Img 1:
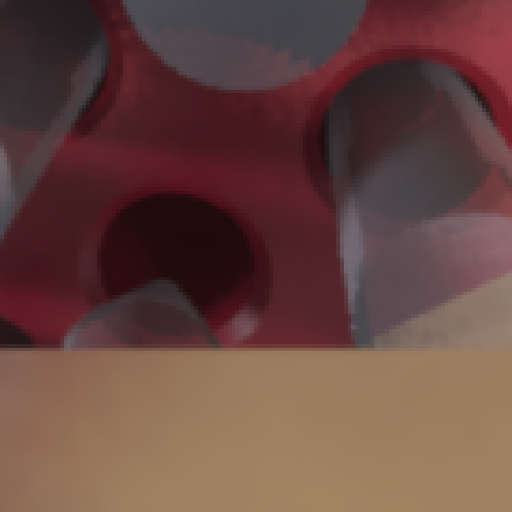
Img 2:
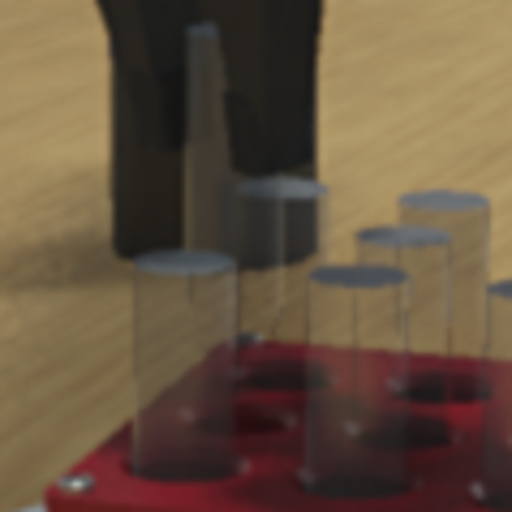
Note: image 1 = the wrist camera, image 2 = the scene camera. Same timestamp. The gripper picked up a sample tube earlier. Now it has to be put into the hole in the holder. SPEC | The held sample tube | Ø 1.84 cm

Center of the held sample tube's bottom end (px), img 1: [162, 297]
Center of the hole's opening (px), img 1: [174, 273]
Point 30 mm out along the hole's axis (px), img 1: [139, 428]
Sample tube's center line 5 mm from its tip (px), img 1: [157, 320]
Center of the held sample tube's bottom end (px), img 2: [236, 391]
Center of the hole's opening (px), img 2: [235, 418]
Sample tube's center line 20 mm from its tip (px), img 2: [236, 290]
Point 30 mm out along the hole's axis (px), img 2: [235, 266]
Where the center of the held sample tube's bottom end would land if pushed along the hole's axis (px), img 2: [236, 417]
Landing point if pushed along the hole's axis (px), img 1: [167, 276]

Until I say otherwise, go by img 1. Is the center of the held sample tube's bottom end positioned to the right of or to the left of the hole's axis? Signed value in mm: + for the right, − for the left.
-0.7

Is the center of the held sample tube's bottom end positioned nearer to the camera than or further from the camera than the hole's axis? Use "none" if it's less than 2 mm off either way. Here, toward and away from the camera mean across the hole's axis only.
none

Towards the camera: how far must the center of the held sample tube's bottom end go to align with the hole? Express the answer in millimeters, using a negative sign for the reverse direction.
+0.6

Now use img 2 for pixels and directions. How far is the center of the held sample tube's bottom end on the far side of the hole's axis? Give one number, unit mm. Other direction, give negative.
+0.9

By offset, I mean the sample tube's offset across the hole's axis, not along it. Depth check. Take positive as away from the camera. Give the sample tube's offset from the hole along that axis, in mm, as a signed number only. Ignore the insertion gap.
+0.9
